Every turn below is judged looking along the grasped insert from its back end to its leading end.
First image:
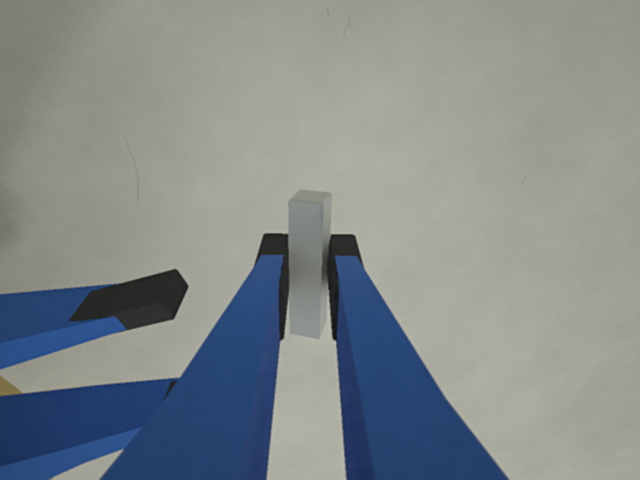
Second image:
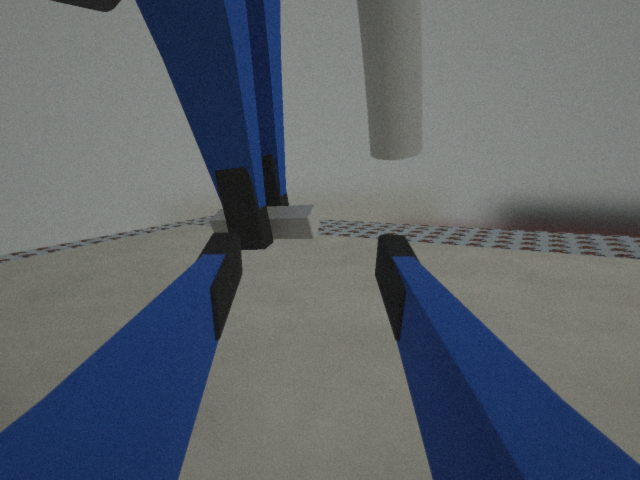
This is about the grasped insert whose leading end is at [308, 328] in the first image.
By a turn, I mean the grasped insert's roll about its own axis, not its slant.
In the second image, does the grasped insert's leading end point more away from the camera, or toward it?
Toward
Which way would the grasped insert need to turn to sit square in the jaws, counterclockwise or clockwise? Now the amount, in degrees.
Counterclockwise, 15.6 degrees
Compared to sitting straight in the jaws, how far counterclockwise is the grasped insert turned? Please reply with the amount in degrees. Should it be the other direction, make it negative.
-15.6
